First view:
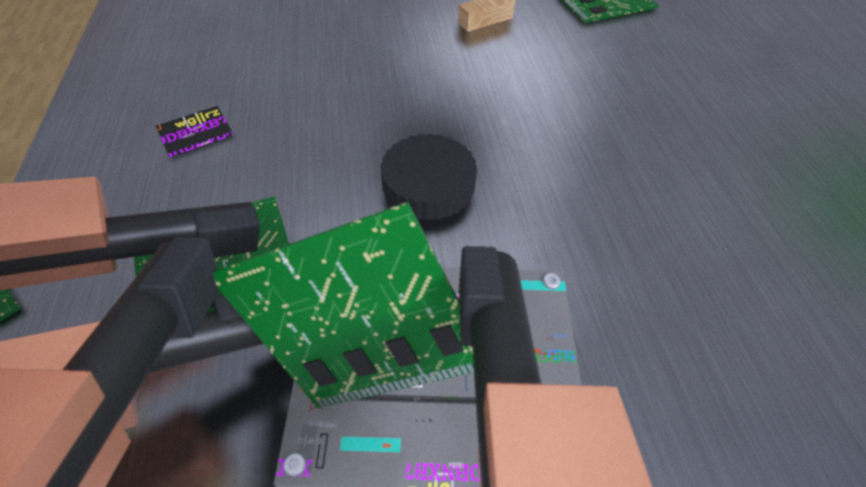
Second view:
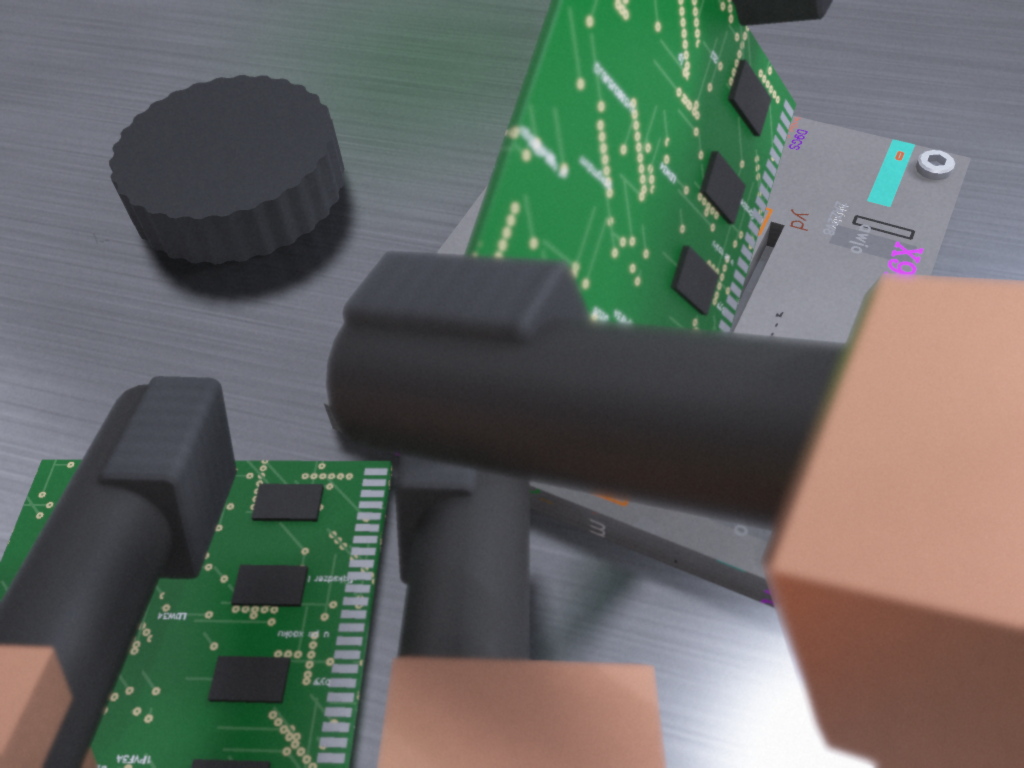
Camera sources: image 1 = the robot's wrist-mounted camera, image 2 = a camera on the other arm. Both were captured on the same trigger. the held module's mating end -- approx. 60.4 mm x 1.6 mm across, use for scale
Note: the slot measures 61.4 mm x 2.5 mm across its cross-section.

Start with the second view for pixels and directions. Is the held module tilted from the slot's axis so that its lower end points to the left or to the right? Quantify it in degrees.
26° right

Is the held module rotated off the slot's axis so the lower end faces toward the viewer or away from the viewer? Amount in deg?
22° away

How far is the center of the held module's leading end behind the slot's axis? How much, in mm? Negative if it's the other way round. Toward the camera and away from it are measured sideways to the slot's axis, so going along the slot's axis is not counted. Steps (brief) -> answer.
The second view: lower end at [739, 284], slot at [719, 343]
The first view: lower end at [400, 387], slot at [401, 398]
Let g be the gap along the axis, d the offset away from the second view's camera, and s the offset to the right in the second view
s ≈ 1.5 mm
In the second view it looks 9.3 mm out along the axis: 0.65 g + 0.76 d - 0.01 s = 9.3
In the first view it looks -0.2 mm across the axis (right is positive): 1.0 d + 0.07 s = -0.2
Solving: g = 14.7 mm, d = -0.3 mm
Answer: -0.3

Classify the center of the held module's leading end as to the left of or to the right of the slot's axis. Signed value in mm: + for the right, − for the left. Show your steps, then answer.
Lower end at [739, 284], slot at [719, 343]
Gap along the axis ≈ 14.6 mm
Pushed straight in, it lands at [728, 346]
Its miss has a component of 9.7 px to the right
Scale that way ≈ 6.28 px/mm
Offset = 9.7 / 6.28 = 1.5 mm
Answer: 1.5
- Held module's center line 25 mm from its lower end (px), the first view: [362, 331]
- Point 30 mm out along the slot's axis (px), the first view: [398, 363]
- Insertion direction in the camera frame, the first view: [-0.02, 0.59, 0.81]
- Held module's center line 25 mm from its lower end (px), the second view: [667, 210]
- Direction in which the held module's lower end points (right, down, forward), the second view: [0.56, 0.31, 0.77]
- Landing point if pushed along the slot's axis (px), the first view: [401, 403]

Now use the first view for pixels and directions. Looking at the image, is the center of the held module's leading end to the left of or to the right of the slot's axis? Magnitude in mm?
0.2 mm left

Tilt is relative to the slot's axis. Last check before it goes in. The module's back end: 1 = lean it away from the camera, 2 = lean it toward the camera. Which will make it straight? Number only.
2

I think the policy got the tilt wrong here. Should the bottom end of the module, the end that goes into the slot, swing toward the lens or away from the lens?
away
